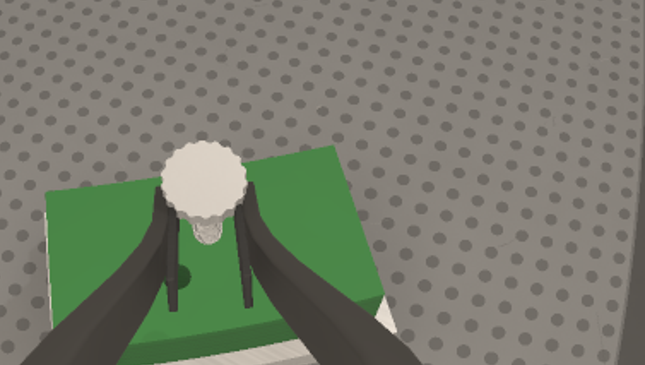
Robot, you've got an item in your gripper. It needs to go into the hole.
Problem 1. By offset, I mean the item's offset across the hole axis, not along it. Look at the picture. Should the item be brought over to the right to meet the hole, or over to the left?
left
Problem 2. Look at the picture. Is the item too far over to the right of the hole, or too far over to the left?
right
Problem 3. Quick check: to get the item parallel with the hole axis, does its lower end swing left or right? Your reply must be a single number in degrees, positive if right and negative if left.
1
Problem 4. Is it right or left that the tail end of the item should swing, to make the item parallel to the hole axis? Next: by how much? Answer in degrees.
Left, 1°
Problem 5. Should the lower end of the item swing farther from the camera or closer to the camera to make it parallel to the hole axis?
Closer
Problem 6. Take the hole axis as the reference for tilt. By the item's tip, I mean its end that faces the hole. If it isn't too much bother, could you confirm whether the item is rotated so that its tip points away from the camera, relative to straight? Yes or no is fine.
Yes
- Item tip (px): (207, 231)
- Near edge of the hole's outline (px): (179, 289)
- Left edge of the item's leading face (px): (193, 233)
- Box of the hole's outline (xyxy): [162, 264, 191, 289]
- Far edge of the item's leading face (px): (205, 218)
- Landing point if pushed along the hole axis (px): (213, 269)
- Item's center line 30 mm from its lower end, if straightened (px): (200, 177)
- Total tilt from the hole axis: 8°
